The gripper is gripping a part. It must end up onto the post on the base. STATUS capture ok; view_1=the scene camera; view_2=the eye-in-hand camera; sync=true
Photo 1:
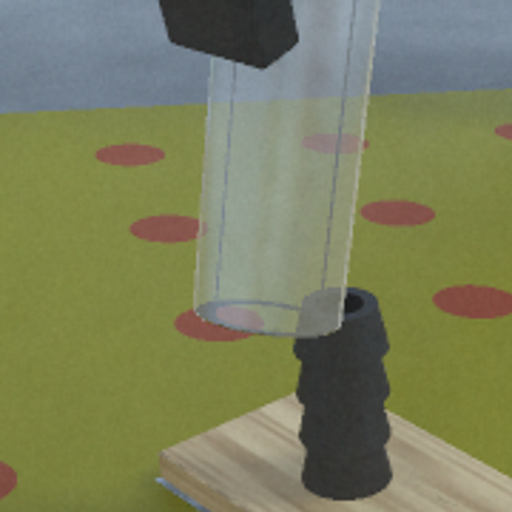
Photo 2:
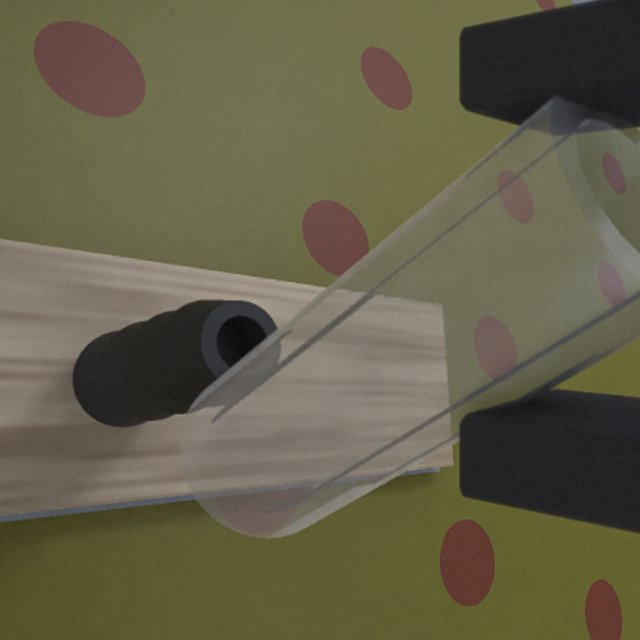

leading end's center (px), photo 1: x=267, y=317
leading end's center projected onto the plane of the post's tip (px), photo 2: x=251, y=454
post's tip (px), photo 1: x=339, y=303
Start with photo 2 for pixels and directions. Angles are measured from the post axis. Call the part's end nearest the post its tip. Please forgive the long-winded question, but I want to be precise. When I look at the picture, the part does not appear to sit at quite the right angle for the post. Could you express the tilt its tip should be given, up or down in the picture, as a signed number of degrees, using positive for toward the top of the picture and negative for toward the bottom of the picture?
+16°
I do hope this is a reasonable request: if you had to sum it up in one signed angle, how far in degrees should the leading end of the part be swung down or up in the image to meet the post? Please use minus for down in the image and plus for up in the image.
+16°
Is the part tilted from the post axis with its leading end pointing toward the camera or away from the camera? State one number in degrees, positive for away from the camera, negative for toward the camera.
1
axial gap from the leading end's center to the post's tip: 2.6 mm
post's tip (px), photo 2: x=243, y=343
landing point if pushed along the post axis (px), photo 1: x=268, y=336
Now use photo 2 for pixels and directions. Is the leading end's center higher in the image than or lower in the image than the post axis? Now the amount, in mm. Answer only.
lower, 12.3 mm
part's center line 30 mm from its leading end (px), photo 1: x=292, y=59
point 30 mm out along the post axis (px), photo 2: x=435, y=286
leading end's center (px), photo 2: x=265, y=451
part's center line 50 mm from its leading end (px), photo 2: x=610, y=213
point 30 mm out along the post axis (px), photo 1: x=329, y=65
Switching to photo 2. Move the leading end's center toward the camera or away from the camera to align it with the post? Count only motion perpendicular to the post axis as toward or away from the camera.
away
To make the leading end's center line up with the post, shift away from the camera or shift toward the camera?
away
